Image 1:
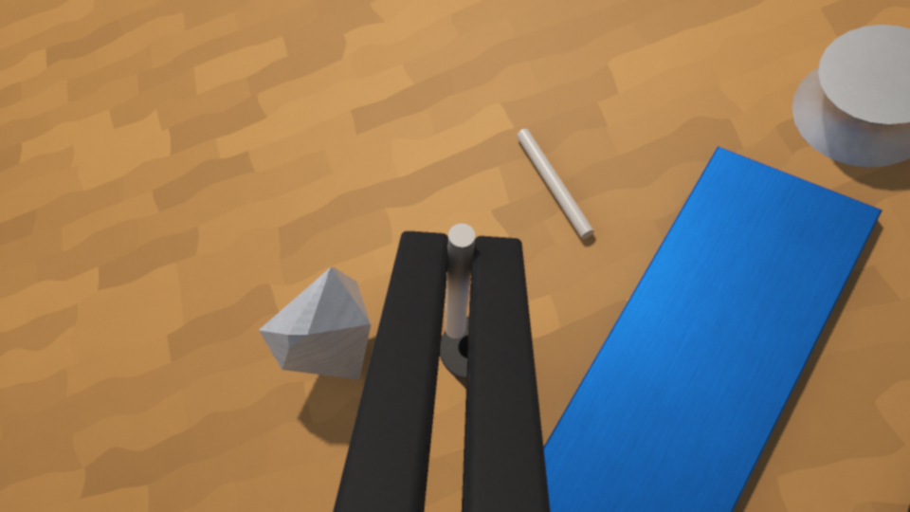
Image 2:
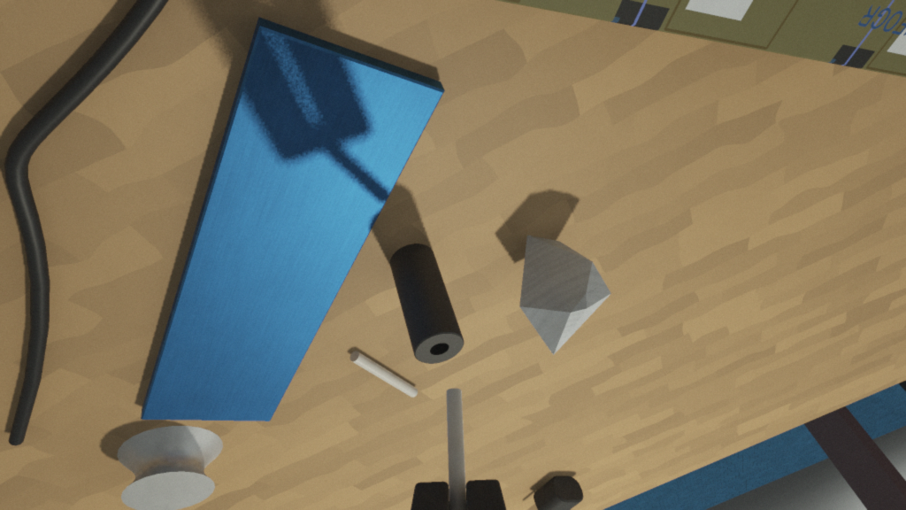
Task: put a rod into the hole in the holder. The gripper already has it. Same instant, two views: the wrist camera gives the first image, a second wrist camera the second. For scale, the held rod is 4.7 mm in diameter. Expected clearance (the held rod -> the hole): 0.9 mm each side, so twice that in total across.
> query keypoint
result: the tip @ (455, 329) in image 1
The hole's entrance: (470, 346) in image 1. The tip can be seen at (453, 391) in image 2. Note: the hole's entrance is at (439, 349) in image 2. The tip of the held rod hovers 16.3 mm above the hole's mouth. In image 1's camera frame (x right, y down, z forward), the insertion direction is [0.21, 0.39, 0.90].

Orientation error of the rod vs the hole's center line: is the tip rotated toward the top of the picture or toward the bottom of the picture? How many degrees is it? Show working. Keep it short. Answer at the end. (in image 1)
Tip at (455, 329)
30 mm back along its center line: (459, 274)
If it were straight, that would be at (422, 285)
The difference has a component of 9.5 px toward the top of the picture
At about 4.73 px/mm, that's 9.5 / 4.73 = 2.0 mm
Its tail end leans asin(2.0 / 30) = 4° that way, so its tip points toward the bottom of the picture
Final answer: down, 4°
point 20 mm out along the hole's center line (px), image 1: (453, 323)
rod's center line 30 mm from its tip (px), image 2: (457, 493)
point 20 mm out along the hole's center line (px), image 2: (455, 402)
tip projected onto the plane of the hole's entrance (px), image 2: (440, 348)
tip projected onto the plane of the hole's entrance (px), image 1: (468, 347)
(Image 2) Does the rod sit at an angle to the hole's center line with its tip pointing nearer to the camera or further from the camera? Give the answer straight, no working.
nearer
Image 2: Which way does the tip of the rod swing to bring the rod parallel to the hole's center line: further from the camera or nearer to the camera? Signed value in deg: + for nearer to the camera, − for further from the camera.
-3
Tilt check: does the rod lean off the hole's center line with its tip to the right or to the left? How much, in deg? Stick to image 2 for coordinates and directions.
right, 14°
